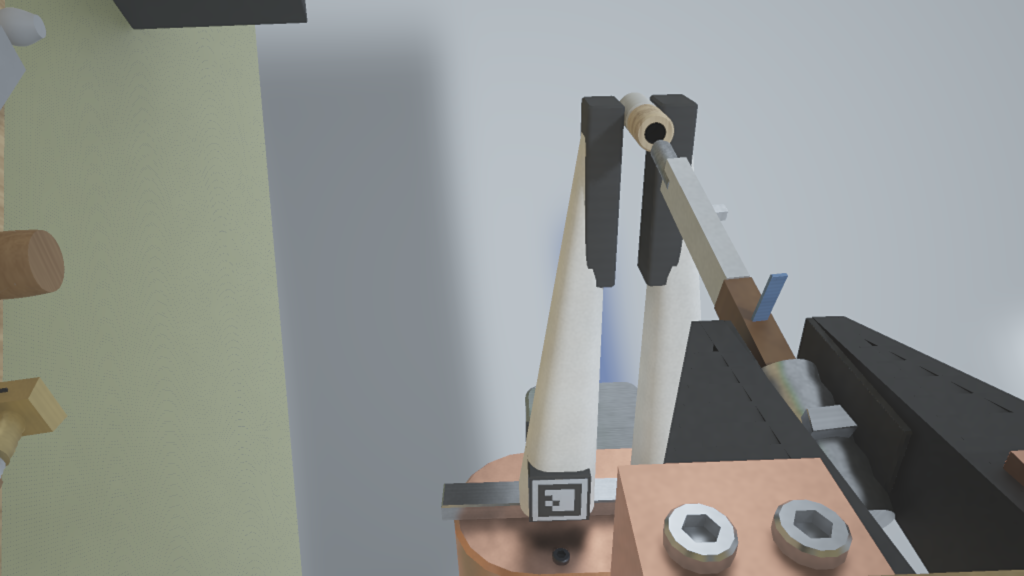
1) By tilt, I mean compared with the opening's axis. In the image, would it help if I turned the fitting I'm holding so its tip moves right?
Yes
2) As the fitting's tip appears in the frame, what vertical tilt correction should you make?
Tip tilted down
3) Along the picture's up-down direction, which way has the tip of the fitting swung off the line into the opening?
Upward
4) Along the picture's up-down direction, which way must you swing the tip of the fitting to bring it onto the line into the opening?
Downward
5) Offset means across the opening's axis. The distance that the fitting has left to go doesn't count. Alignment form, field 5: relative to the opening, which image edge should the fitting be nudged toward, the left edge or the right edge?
Right edge
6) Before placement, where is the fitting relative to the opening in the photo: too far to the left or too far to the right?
It's too far to the left.
